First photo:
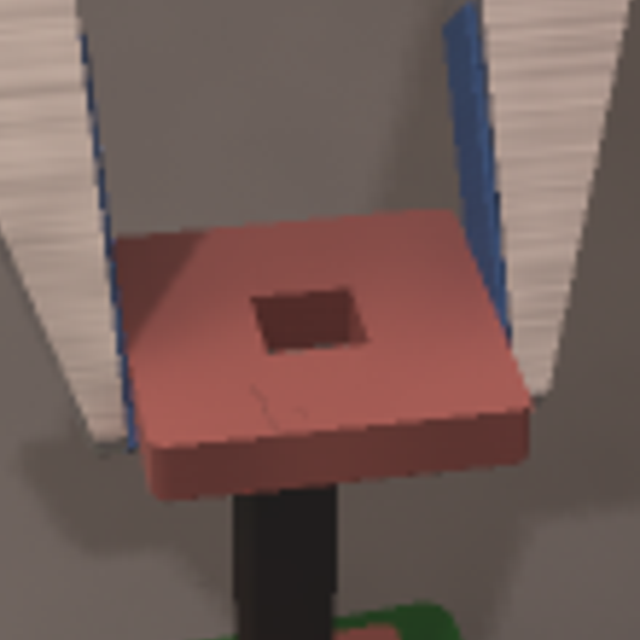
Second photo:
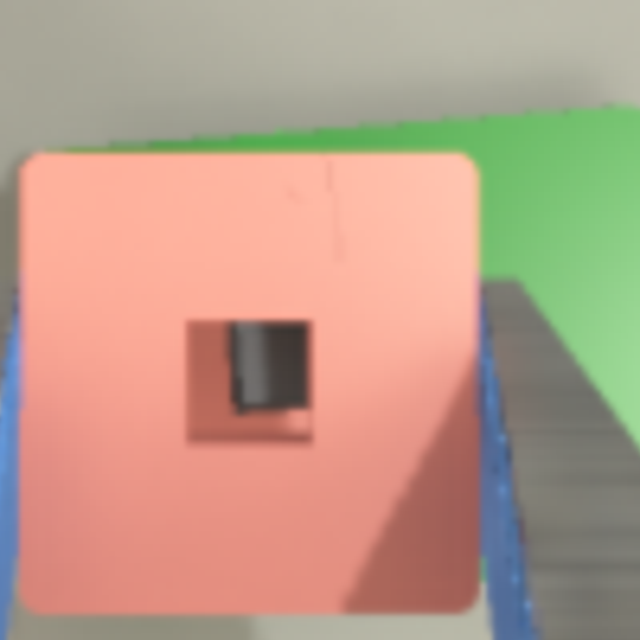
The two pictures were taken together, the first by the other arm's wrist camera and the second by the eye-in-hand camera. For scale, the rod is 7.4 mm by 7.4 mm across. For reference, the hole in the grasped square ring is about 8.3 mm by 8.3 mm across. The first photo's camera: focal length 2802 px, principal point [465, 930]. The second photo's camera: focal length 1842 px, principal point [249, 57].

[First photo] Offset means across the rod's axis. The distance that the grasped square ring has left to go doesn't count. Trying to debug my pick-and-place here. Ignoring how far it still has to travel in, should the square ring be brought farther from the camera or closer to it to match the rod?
Closer
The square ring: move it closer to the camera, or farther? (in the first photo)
Closer
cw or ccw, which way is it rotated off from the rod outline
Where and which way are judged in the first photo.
cw
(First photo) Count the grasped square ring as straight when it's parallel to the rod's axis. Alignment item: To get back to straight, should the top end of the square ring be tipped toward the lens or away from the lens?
The top end should be tipped 7° toward the lens.
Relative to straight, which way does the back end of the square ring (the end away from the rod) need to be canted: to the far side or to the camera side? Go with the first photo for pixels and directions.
Camera side
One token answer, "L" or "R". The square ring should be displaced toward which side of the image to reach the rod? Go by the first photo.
L
